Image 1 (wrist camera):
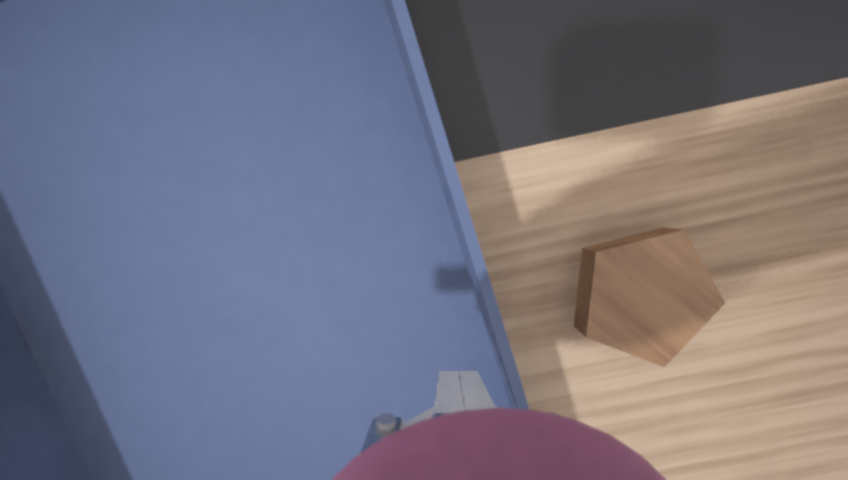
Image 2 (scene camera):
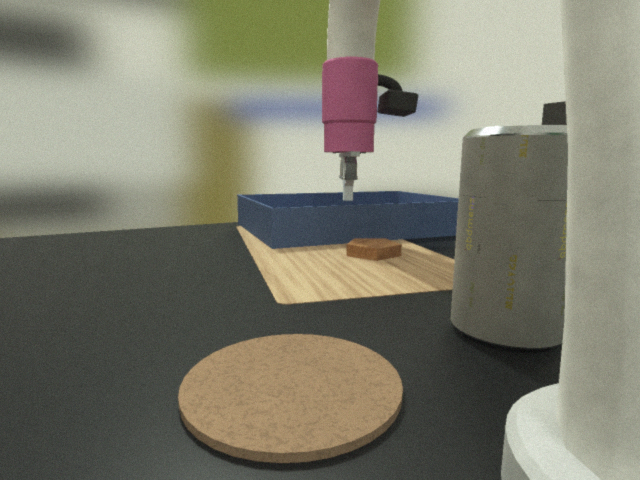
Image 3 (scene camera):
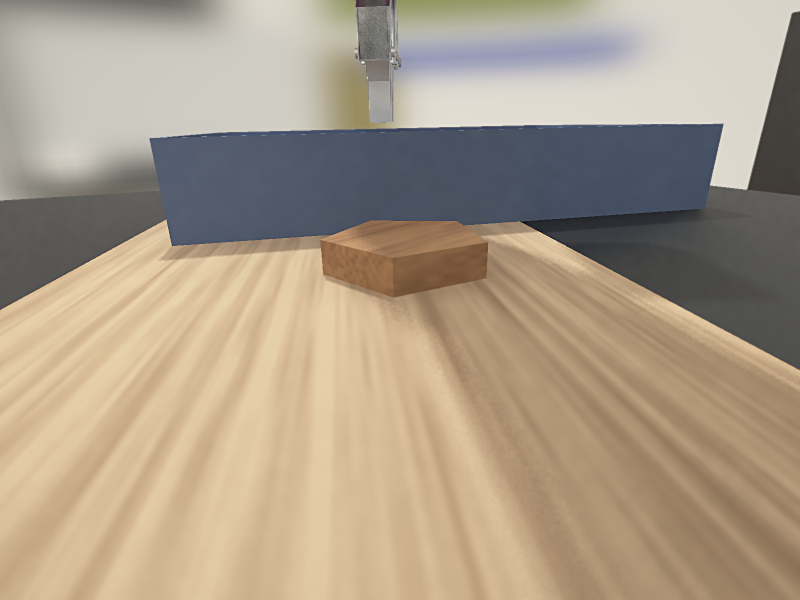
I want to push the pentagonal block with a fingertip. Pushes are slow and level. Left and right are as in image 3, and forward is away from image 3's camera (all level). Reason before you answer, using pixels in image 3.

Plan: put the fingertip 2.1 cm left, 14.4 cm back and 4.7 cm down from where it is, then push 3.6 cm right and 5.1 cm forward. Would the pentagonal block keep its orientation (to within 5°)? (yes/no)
Center of mass: (405, 251)
Path: (290, 308) to (416, 254)
Looking along the push, its line passes 0.6 cm right of the center of mass.
Pushing on the right turns it counterclockwise.
Answer: no
